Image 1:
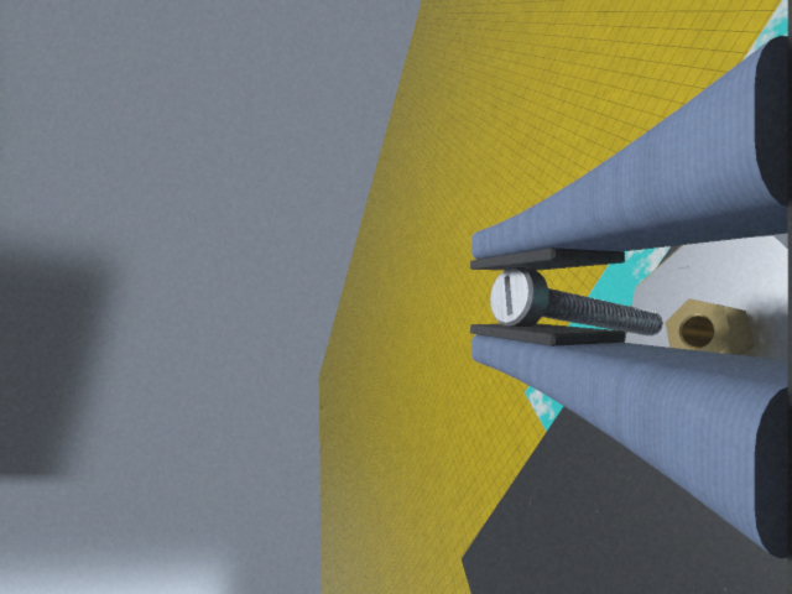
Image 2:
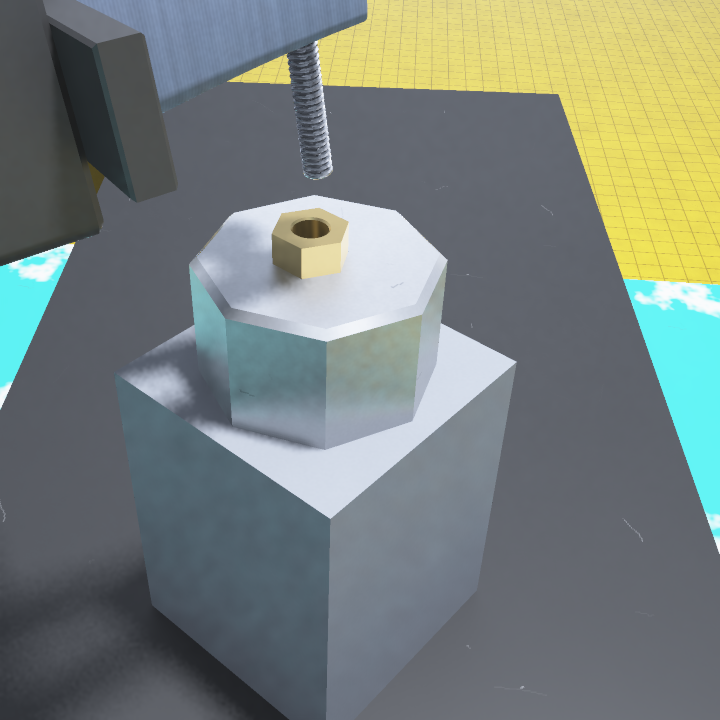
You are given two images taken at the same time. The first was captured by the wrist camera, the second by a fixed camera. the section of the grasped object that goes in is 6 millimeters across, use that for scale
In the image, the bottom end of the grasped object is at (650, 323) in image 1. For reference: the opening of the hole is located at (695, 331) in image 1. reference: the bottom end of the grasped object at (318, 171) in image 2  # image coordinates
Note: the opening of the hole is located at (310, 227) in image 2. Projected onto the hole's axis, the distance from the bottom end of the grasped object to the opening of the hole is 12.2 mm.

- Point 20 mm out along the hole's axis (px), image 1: (631, 319)
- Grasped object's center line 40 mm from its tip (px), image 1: (519, 297)
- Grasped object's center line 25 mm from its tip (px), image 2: (302, 52)
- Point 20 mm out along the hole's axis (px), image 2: (310, 137)
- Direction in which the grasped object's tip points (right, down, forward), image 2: [0.08, 0.72, 0.69]
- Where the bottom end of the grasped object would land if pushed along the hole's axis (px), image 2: (317, 225)
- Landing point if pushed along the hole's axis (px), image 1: (689, 330)
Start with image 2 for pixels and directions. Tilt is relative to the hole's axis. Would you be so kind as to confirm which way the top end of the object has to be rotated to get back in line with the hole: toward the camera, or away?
Away
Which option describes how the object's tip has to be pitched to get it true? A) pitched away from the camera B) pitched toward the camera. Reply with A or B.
B
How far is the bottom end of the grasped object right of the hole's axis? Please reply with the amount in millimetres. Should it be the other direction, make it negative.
1.4
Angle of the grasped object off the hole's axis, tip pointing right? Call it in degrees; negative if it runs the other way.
7
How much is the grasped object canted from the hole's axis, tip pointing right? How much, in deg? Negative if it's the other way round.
7
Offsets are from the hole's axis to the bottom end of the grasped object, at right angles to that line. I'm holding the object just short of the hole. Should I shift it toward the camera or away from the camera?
I should shift it toward the camera.
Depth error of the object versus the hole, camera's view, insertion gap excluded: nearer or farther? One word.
farther
